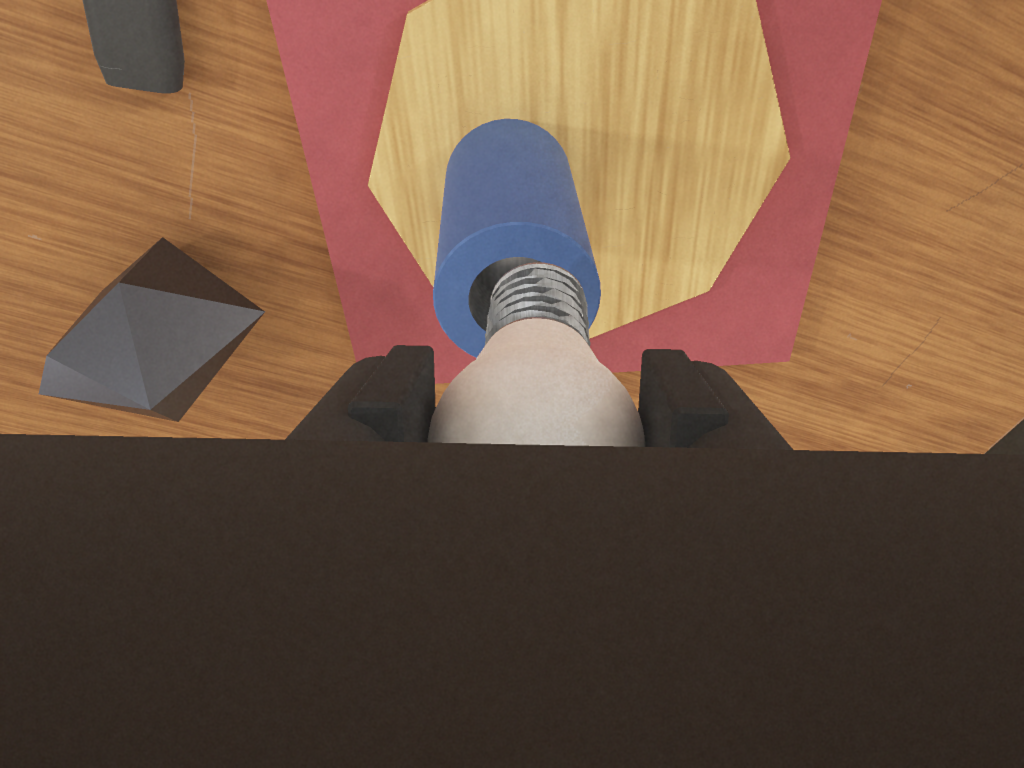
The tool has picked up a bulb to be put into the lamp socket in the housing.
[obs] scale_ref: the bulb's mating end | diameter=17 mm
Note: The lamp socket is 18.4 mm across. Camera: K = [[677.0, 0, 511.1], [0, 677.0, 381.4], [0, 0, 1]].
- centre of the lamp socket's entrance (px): (517, 300)
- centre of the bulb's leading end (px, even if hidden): (538, 302)
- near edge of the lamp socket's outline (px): (512, 257)
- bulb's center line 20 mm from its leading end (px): (536, 376)
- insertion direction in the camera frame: [-0.03, -0.63, 0.78]
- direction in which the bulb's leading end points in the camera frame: [0.04, -0.65, 0.76]
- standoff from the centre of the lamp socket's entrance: 9 mm
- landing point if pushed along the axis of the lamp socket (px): (534, 275)
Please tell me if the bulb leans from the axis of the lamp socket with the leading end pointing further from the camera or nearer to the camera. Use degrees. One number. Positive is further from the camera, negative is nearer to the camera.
-1
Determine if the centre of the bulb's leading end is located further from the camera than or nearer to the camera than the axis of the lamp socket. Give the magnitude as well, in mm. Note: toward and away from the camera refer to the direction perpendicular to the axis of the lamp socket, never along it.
5 mm nearer
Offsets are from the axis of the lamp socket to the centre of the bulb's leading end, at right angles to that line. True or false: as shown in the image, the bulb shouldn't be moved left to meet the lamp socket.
False
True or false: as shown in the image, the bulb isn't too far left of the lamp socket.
True
